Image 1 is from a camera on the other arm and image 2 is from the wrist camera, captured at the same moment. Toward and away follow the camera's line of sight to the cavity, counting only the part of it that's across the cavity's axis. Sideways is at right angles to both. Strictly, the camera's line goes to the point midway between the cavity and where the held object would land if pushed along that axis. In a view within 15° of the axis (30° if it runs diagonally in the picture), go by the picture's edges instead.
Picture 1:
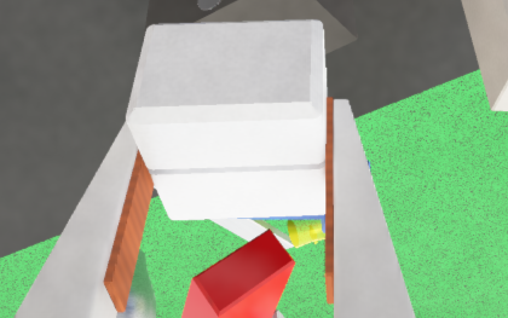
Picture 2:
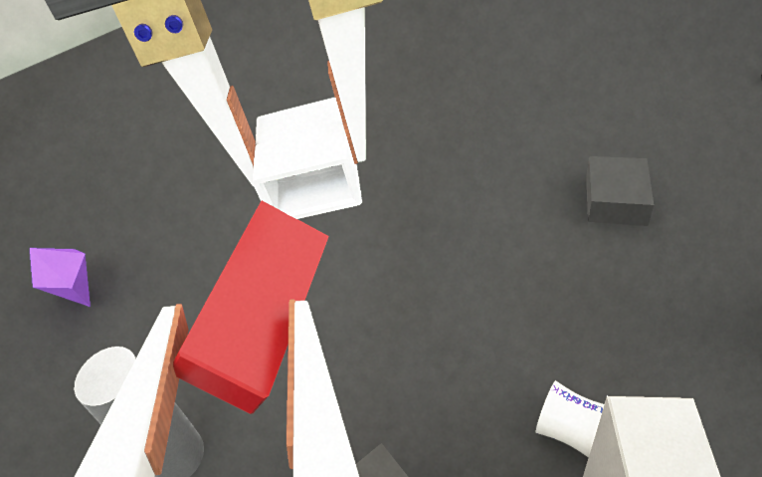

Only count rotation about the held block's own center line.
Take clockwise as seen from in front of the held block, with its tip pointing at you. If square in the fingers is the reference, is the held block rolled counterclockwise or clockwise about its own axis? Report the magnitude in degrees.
27° counterclockwise
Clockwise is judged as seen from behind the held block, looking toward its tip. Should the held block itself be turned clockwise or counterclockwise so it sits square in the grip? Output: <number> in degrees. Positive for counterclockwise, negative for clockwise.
27
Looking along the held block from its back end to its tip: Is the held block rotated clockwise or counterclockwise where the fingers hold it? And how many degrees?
27° clockwise
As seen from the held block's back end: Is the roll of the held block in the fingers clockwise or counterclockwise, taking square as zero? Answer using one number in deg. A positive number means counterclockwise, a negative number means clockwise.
-27
